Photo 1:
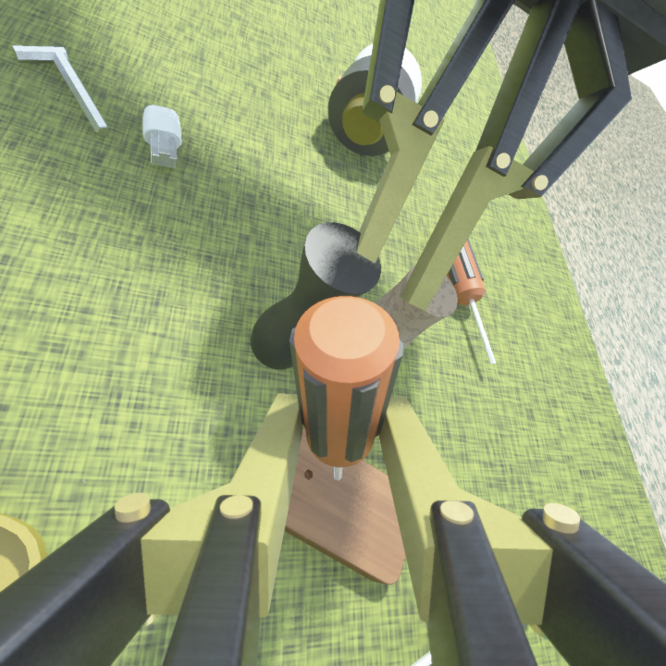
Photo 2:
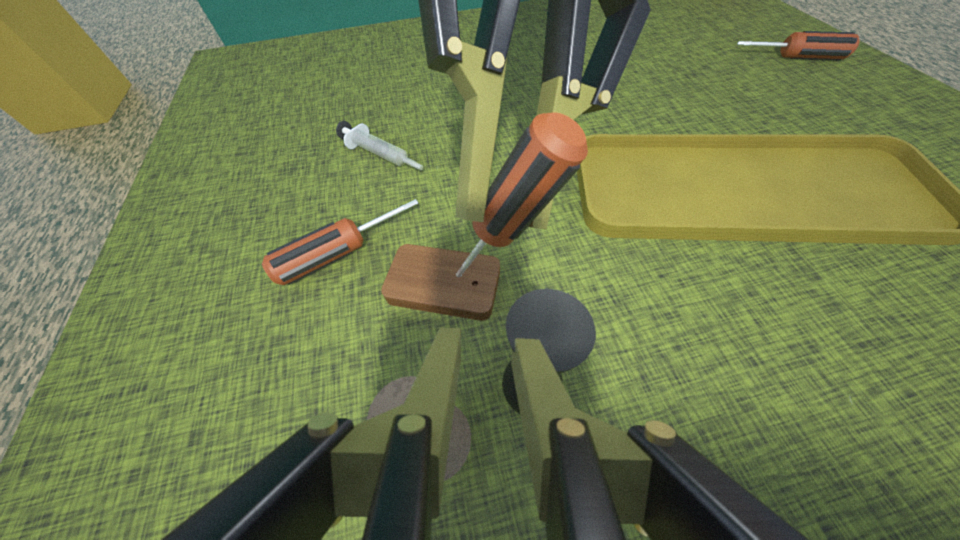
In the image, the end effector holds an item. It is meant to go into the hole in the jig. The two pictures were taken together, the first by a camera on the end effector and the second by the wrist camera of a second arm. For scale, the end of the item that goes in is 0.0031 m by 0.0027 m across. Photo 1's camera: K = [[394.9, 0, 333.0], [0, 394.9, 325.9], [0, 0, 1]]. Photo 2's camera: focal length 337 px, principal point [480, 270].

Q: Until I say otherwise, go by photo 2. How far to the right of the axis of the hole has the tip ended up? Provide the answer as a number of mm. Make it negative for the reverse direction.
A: -8

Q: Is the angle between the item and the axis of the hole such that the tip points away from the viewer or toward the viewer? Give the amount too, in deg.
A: Away, 7°

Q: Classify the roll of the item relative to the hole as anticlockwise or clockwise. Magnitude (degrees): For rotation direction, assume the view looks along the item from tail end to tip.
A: Can't tell exactly from this view: somewhere between 0° and 32° anticlockwise. A closer look or another angle would help.

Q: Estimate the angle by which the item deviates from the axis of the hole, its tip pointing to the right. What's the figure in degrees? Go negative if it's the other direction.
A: -24
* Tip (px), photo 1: [337, 476]
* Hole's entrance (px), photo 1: [308, 474]
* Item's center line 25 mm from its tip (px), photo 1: [339, 455]
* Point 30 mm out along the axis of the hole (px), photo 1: [341, 463]
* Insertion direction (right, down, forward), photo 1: [-0.41, 0.42, 0.81]
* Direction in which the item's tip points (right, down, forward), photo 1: [-0.01, 0.59, 0.81]
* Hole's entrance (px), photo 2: [475, 283]
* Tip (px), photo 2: [458, 275]
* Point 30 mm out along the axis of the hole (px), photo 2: [471, 251]
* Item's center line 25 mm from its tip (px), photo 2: [476, 251]
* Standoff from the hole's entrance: 10 mm
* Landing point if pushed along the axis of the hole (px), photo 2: [460, 284]
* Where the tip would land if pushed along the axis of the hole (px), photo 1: [327, 479]

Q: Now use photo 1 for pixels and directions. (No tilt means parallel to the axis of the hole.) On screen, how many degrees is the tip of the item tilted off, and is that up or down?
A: 15°, down

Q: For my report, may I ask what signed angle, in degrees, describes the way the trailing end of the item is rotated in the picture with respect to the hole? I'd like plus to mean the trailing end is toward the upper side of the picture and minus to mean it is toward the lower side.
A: +15°

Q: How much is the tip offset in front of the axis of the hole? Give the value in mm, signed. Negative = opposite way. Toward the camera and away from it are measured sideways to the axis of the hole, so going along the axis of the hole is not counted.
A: -7

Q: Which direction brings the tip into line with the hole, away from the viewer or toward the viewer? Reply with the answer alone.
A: Toward
